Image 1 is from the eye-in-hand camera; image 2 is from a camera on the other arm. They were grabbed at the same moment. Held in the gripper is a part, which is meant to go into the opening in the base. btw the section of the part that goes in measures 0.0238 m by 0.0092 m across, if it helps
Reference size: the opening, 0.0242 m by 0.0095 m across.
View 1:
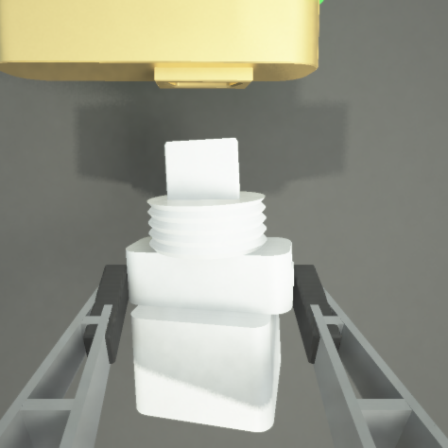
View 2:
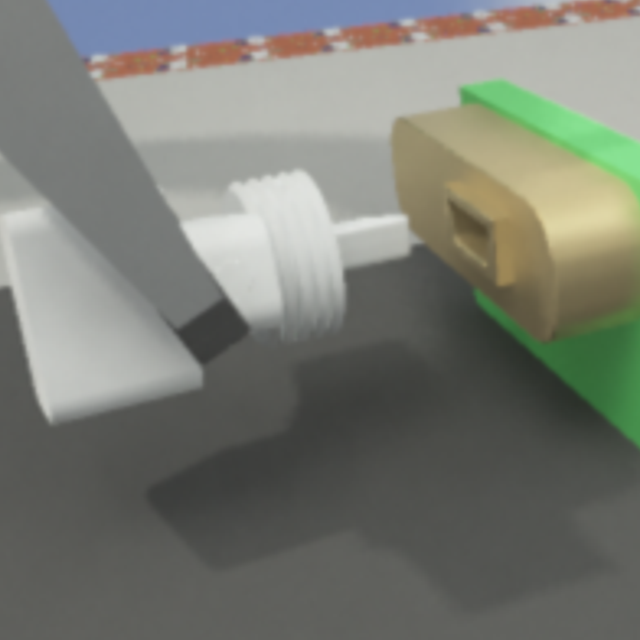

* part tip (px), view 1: (202, 140)
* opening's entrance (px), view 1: (203, 85)
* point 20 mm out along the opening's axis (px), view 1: (202, 145)
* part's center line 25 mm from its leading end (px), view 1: (206, 216)
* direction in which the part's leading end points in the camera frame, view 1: [-0.05, -1.00, -0.05]
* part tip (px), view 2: (393, 235)
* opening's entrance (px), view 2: (468, 233)
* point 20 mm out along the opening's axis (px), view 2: (386, 251)
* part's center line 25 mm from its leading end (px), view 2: (286, 258)
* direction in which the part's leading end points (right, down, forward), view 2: [0.90, -0.21, 0.38]
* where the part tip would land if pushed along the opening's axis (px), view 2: (467, 220)
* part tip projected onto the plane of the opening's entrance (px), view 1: (202, 83)
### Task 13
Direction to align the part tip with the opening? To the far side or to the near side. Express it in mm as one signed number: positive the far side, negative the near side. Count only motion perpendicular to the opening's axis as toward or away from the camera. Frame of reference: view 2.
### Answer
1
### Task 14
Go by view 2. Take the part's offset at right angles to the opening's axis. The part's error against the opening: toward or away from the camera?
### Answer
Toward
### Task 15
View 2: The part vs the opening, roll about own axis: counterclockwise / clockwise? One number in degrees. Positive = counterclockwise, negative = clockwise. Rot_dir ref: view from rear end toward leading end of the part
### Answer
17
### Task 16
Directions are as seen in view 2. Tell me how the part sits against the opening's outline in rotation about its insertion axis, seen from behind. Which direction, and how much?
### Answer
Counterclockwise, 17 degrees
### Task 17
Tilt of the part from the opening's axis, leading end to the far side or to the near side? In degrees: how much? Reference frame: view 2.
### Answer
3° to the far side
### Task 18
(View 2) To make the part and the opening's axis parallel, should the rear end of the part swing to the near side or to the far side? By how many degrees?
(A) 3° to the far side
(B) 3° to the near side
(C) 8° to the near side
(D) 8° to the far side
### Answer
A
